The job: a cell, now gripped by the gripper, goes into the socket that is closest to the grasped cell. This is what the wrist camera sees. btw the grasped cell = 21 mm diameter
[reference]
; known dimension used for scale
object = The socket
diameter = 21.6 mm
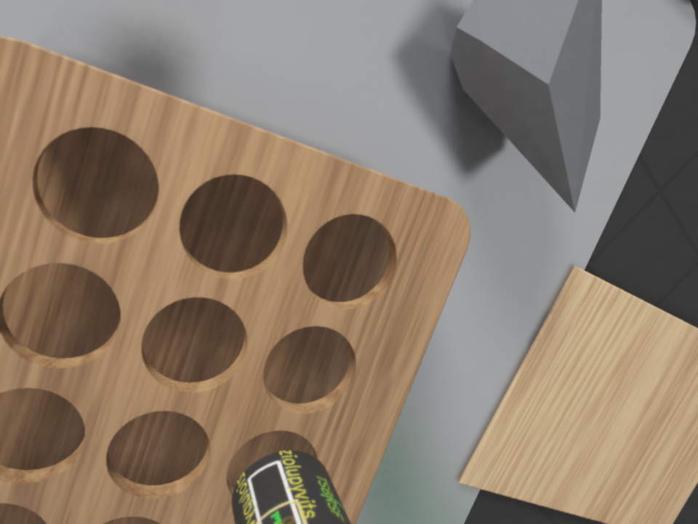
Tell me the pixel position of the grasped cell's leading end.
(281, 493)
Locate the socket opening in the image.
(273, 471)
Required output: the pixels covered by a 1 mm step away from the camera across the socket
3.6
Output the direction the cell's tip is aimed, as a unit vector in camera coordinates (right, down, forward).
[-0.30, -0.28, 0.91]
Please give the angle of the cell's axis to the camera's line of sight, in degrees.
39 degrees
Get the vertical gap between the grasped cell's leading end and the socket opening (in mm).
13.6 mm
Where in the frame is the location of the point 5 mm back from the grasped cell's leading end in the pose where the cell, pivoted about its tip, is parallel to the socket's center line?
(286, 509)
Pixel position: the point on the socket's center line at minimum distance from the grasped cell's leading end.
(285, 510)
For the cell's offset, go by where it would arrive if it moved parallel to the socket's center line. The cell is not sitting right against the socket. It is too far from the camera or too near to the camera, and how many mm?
Too near to the camera, by 4.3 mm.
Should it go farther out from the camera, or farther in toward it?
Farther out from the camera, 4.3 mm.
